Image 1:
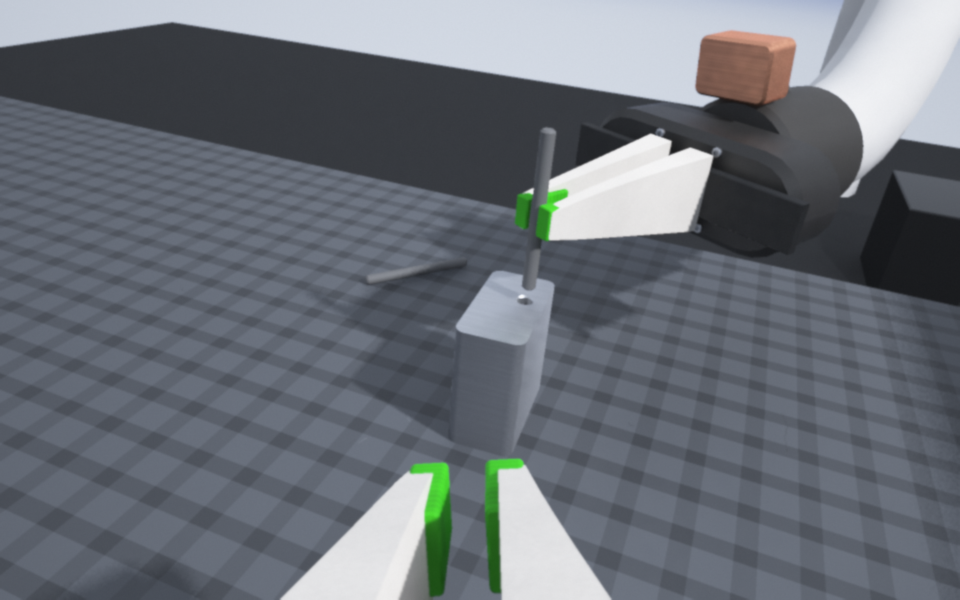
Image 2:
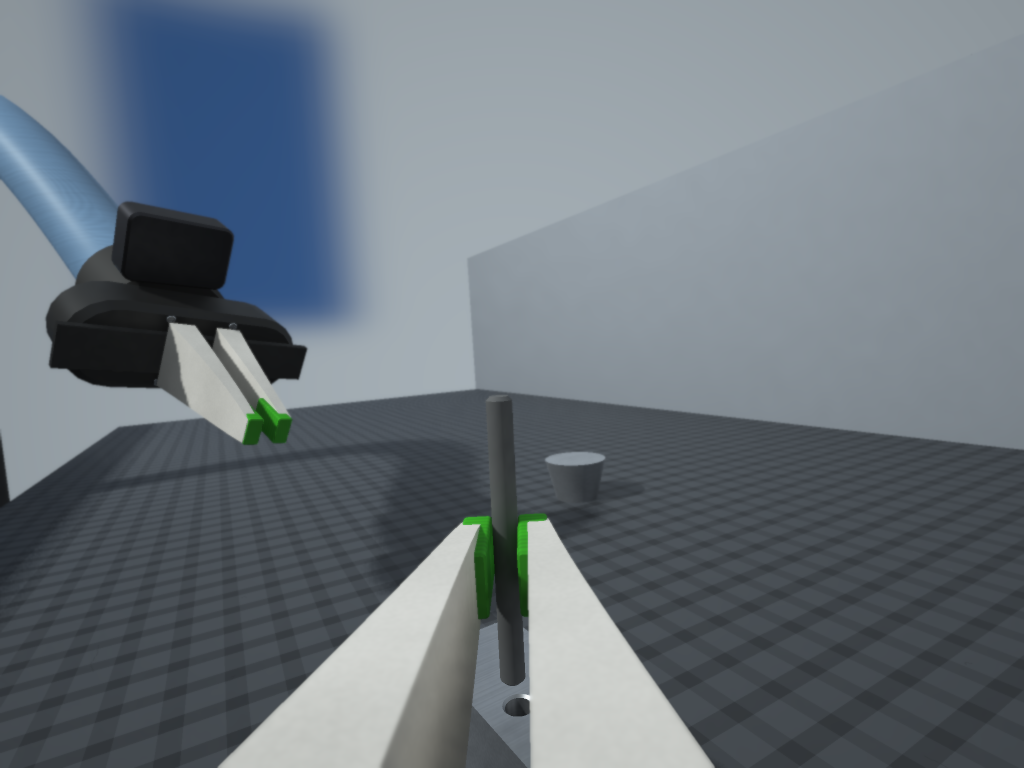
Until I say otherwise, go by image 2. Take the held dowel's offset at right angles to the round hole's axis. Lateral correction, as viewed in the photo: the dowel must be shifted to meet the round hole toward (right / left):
Right
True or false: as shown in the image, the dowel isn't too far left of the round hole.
False
